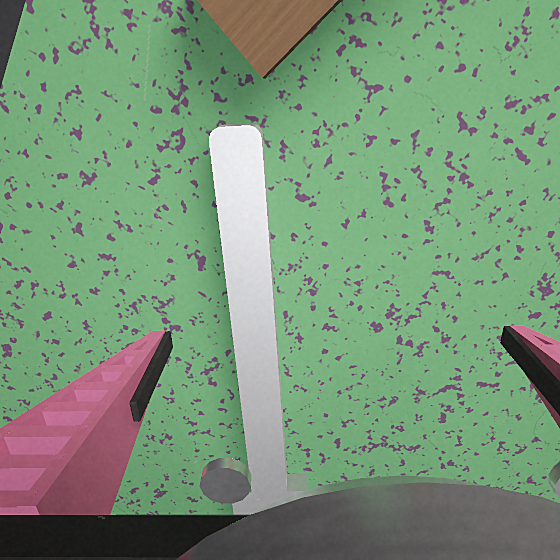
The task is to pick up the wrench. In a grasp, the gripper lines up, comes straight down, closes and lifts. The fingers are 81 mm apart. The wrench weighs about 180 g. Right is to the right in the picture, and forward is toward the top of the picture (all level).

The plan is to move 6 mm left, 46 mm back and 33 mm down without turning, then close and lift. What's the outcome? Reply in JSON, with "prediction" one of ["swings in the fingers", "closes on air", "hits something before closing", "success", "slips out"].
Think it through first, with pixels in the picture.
Open fingertips: (192, 397) and (416, 395)
Their height above the table: 5 mm
Way in: clear.
The fingers overlap it by 3 mm from their tips.
Width at the pads: 14 mm
Once gripped, the pads press on it head-on.
Weight: about 180 g
Center of mass: (261, 395), 1 mm horizontally from the middle of where it's gripped
The pads can hold that.
Answer: {"prediction": "success"}

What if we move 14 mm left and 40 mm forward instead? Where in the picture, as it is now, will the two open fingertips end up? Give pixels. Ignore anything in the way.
(86, 175) and (474, 164)

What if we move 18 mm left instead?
(101, 338) and (427, 333)

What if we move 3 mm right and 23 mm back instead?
(191, 411) and (492, 409)

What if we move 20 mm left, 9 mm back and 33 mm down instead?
(141, 306) and (388, 302)

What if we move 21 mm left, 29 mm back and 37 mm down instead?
(147, 351) and (374, 348)
